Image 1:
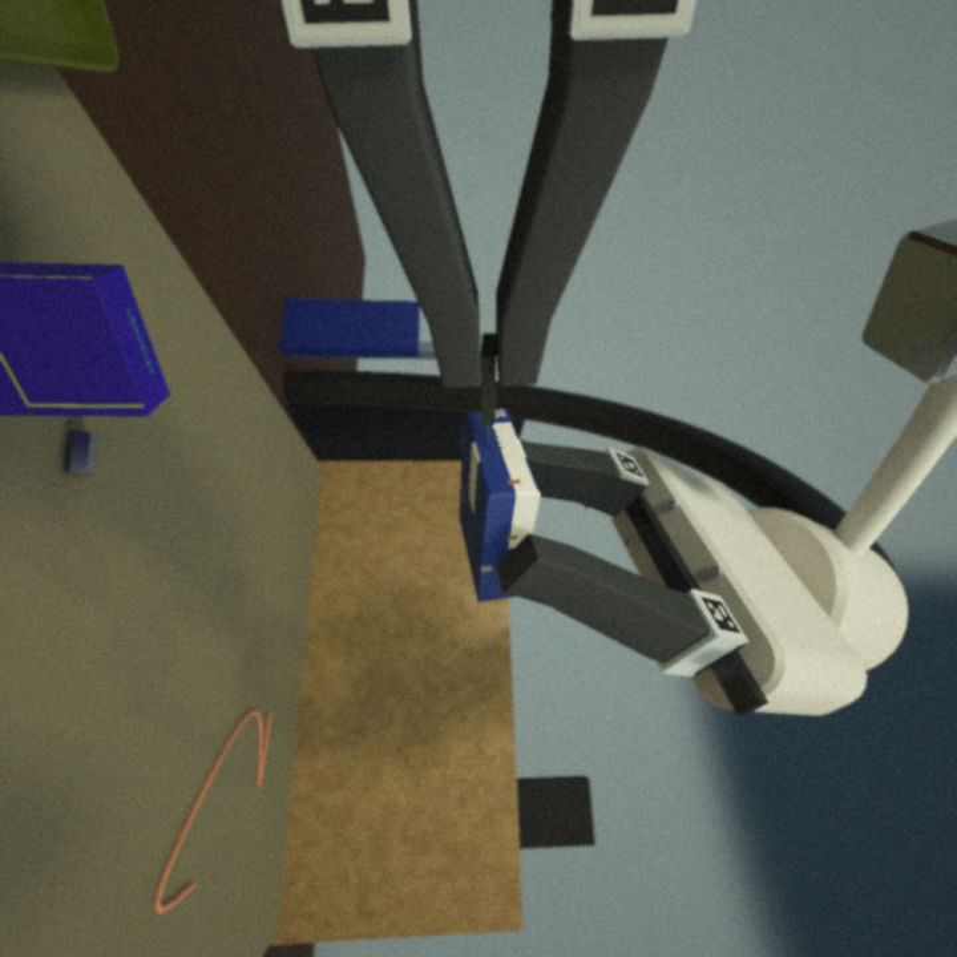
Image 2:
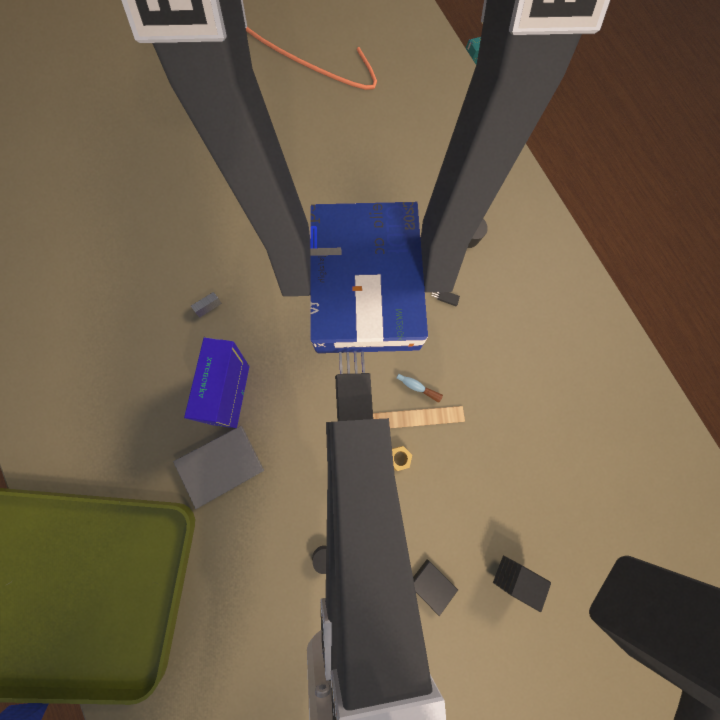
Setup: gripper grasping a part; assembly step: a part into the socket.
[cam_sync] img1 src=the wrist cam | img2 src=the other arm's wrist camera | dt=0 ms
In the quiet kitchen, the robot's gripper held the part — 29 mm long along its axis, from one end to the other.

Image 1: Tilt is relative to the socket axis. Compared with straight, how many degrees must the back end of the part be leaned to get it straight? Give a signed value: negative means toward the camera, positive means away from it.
+3°
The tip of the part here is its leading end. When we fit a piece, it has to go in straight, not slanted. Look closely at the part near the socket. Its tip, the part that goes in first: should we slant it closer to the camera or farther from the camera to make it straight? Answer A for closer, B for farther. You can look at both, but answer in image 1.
A
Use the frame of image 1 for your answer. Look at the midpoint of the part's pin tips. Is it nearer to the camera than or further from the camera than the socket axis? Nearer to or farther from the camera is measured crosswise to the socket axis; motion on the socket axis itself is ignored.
Further
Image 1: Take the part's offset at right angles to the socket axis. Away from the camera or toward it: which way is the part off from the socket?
away
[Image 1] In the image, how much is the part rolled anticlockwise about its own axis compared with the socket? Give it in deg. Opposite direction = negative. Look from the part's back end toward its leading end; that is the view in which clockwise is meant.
-14
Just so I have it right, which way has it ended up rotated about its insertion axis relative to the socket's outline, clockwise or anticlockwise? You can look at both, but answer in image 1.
Clockwise
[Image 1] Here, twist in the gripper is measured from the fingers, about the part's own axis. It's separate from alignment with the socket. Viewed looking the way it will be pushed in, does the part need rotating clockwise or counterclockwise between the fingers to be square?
counterclockwise
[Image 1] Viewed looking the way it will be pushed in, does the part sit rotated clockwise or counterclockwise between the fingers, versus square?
clockwise
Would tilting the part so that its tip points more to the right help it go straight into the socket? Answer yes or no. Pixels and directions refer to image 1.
no
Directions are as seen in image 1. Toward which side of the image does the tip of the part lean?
Right
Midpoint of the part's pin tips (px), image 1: [488, 432]
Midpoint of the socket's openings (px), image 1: [497, 439]
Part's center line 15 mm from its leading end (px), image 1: [488, 390]
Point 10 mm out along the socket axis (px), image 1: [500, 411]
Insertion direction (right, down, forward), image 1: [-0.05, 0.72, 0.70]
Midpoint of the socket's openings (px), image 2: [356, 347]
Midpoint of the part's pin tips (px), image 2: [351, 351]
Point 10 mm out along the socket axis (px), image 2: [357, 376]
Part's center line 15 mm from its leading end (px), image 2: [353, 396]
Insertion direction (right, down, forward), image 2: [-0.03, -0.97, 0.24]
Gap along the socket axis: 1.0 mm
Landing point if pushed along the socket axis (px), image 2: [351, 349]
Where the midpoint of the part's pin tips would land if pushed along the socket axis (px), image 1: [488, 435]
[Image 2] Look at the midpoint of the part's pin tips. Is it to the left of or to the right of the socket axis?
Left
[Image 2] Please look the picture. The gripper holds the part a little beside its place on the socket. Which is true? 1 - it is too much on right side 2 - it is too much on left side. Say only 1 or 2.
2
